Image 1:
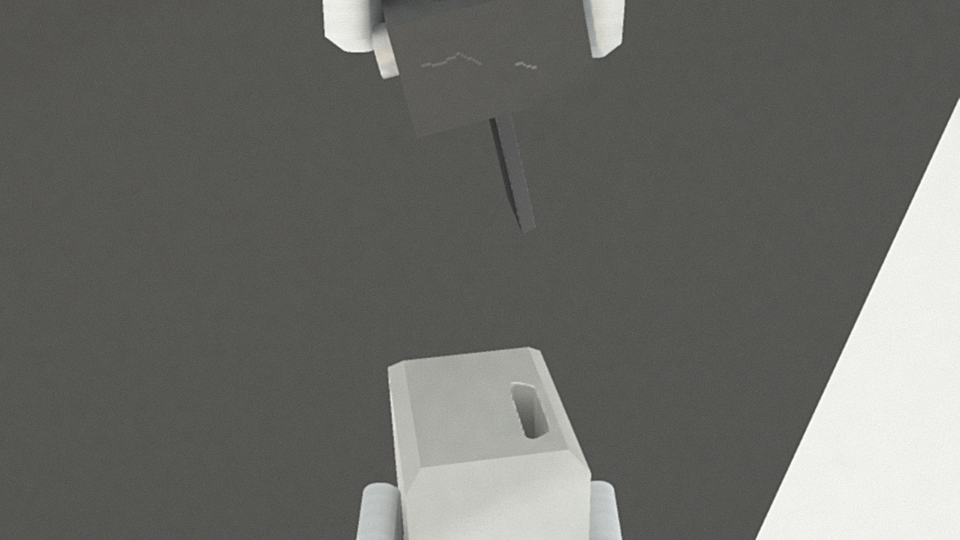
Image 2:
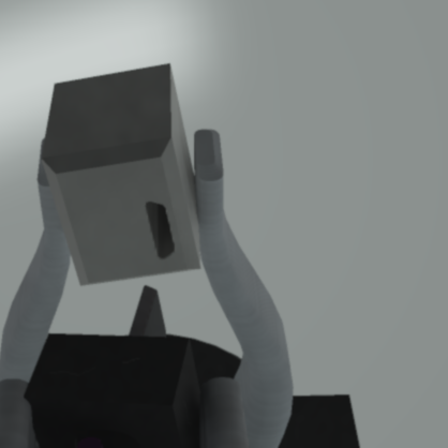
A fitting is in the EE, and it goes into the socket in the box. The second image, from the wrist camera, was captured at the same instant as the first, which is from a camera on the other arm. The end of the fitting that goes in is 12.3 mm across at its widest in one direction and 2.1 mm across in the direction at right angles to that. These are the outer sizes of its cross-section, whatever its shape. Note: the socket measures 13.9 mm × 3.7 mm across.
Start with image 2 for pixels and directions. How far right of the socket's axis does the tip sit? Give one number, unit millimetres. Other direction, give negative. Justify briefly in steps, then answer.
Tip at [156, 311], socket at [160, 230]
Gap along the axis ≈ 28.2 mm
Pushed straight in, it lands at [156, 210]
Its miss has a component of 4.0 px left
Scale that way ≈ 5.24 px/mm
Offset = 4.0 / 5.24 = 0.8 mm
Answer: -0.8
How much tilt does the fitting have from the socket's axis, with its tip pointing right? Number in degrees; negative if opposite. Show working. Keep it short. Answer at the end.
Tip at [156, 311]
20 mm back along its center line: [130, 402]
If it were straight, that would be at [155, 401]
The difference has a component of 25.8 px left
At about 6.63 px/mm, that's 25.8 / 6.63 = 3.9 mm
Its tail end leans asin(3.9 / 20) = 11° that way, so its tip points right
Answer: 11
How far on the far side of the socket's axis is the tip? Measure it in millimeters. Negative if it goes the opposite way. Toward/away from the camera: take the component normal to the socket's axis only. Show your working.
Image 2: tip at [156, 311], socket at [160, 230]
Image 1: tip at [522, 214], socket at [529, 408]
Let g be the gap along the axis, d the offset away from image 2's camera, and s the offset to the right in image 2
s ≈ -0.8 mm
In image 2 it looks 13.5 mm out along the axis: 0.61 g + 0.79 d = 13.5
In image 1 it looks 25.8 mm out along the axis: 0.82 g - 0.57 d = 25.8
Solving: g = 28.2 mm, d = -4.7 mm
Answer: -4.7
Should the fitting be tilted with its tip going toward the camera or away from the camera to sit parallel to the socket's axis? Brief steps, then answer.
Tip at [156, 311]
20 mm back along its center line: [130, 402]
If it were straight, that would be at [155, 401]
The difference has a component of 3.2 px away from the camera
At about 4.65 px/mm, that's 3.2 / 4.65 = 0.7 mm
Its tail end leans asin(0.7 / 20) = 2° that way, so its tip points toward the camera
Answer: away
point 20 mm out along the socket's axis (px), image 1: [528, 284]
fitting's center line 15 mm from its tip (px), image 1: [498, 110]
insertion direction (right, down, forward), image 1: [0.03, 0.89, 0.45]
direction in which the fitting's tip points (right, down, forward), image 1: [0.22, 0.86, 0.46]
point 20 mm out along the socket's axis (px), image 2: [160, 299]
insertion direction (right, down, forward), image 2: [0.05, -0.55, 0.83]
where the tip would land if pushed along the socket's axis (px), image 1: [524, 390]
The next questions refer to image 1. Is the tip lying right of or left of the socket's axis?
left
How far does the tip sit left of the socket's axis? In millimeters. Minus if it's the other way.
0.8
